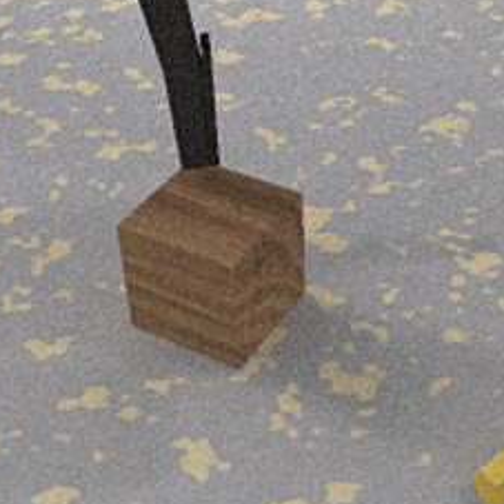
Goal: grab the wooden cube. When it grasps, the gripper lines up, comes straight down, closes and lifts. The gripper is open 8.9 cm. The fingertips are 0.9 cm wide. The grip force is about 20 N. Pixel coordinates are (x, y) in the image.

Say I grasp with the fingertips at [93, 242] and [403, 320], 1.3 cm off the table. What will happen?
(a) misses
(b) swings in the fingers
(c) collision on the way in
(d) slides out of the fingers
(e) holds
e
